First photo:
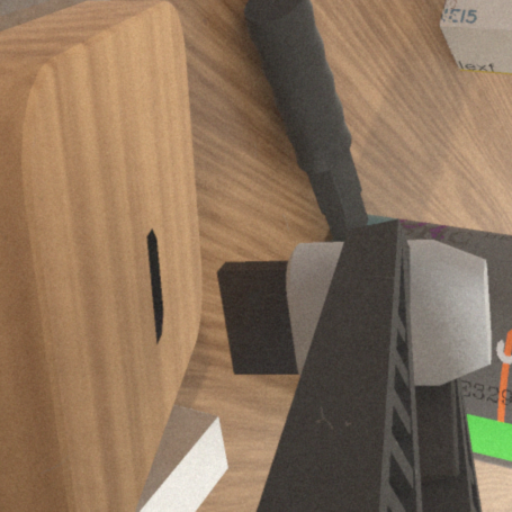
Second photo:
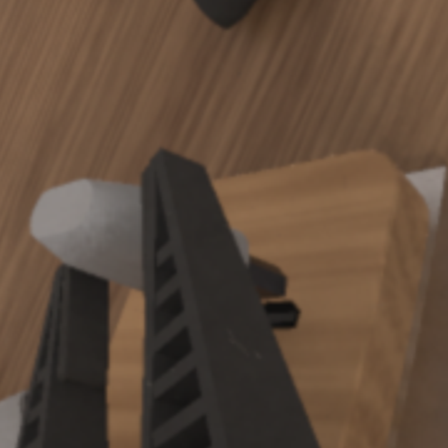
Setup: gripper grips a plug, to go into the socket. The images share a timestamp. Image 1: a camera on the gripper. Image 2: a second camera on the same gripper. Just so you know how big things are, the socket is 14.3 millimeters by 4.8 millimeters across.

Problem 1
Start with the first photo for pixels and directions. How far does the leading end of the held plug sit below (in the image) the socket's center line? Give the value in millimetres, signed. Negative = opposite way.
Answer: +4.0

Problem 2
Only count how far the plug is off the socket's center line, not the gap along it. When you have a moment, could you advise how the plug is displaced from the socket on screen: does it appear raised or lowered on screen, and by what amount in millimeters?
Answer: Lowered, 4.0 mm

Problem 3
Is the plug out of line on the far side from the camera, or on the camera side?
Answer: On the far side from the camera, 2.1 mm.

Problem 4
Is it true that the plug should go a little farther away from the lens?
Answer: No

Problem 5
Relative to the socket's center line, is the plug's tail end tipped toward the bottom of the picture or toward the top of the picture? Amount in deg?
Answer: 0 degrees

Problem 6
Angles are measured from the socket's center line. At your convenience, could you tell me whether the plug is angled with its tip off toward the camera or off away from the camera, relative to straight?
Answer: Away
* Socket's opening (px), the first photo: [156, 284]
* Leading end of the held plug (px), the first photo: [230, 315]
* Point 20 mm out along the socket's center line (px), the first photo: [321, 280]
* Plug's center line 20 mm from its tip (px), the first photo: [389, 313]
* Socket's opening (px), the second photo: [261, 316]
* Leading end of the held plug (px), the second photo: [250, 286]
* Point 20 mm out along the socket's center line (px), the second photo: [174, 249]
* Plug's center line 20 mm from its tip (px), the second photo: [138, 241]
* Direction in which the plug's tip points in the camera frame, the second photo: [0.78, 0.41, 0.48]
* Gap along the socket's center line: 8.7 mm
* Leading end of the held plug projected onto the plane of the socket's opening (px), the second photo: [285, 314]
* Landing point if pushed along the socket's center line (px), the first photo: [159, 317]

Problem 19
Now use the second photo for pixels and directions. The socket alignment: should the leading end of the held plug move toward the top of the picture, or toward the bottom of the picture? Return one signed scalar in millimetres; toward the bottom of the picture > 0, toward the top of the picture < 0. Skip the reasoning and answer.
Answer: +2.4

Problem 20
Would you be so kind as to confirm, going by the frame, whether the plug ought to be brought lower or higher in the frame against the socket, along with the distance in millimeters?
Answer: Lower, 2.4 mm
